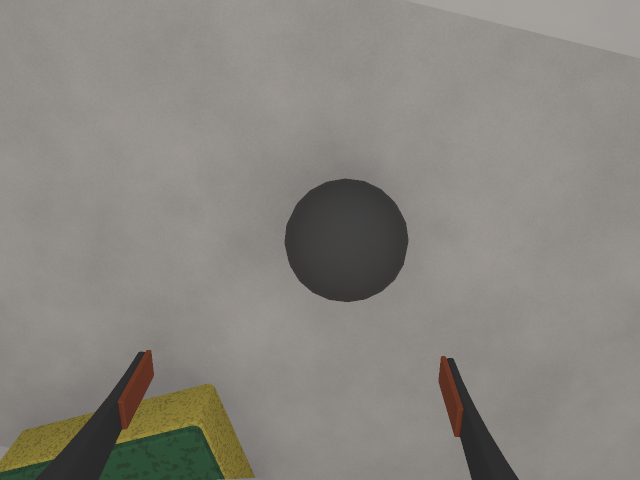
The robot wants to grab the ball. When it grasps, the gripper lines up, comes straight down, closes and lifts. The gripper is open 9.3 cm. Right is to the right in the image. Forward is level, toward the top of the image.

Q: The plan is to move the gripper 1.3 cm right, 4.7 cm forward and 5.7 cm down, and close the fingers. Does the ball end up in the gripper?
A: No.

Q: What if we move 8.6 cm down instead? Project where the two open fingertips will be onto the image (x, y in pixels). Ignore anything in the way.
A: (207, 258) and (406, 262)

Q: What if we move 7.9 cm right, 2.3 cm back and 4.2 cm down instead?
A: (383, 354) and (613, 359)

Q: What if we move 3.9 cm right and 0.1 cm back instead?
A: (272, 367) and (560, 373)

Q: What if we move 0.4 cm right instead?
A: (165, 362) and (451, 368)

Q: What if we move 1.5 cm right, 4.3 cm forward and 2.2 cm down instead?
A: (202, 216) and (482, 221)

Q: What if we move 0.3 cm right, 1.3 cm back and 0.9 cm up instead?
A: (157, 413) and (450, 420)

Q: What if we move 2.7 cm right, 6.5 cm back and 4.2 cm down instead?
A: (259, 436) and (473, 441)

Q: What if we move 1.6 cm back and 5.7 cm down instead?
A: (196, 319) and (413, 324)
